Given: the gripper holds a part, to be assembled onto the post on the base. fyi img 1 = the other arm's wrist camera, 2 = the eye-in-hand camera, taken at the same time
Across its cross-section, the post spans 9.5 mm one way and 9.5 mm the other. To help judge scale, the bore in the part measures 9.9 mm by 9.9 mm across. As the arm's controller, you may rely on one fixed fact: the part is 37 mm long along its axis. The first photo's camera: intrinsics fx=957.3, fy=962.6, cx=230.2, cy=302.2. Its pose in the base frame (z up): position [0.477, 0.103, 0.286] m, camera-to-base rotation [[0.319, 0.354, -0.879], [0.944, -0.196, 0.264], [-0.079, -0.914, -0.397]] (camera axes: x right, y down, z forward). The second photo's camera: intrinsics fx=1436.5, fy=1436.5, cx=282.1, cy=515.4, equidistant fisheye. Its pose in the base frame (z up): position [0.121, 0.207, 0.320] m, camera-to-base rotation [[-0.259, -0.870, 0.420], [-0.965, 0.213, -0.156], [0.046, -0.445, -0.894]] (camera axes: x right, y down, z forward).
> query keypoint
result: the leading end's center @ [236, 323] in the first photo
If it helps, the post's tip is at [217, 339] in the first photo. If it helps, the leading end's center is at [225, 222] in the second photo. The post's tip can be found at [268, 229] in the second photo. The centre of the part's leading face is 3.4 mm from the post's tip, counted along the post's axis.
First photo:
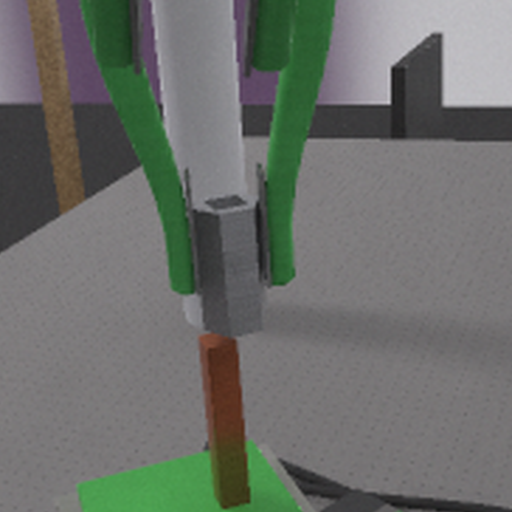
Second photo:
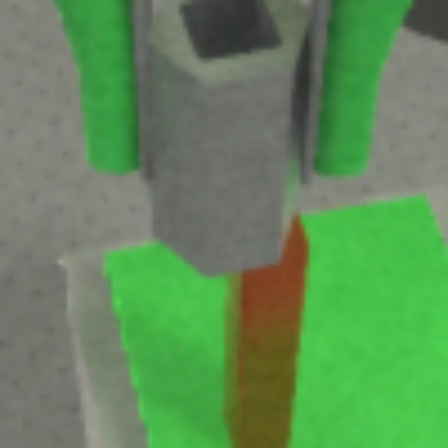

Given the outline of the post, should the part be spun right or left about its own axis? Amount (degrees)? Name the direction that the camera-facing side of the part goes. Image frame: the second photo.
left, 2 degrees

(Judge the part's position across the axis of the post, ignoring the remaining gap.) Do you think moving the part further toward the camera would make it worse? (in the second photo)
Yes
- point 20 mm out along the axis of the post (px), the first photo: [211, 274]
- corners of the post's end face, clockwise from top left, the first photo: [197, 336], [227, 329], [238, 342], [206, 349]
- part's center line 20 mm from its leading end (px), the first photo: [230, 259]
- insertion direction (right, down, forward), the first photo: [0.08, 0.91, 0.40]
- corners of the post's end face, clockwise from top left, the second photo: [225, 208], [292, 196], [311, 249], [242, 262]
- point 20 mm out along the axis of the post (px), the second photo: [274, 131]
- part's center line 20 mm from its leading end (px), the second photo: [227, 121]
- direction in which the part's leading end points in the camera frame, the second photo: [-0.05, 0.45, 0.89]
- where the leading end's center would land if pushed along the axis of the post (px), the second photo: [224, 238]
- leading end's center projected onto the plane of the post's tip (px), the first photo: [237, 334]

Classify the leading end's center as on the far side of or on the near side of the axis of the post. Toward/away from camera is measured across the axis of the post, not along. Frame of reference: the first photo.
far side

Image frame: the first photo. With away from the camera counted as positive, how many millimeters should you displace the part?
-2 mm

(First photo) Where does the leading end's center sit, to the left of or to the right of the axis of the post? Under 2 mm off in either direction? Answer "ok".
right

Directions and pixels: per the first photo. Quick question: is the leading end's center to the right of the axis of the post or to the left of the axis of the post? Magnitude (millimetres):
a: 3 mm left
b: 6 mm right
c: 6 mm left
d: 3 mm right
b
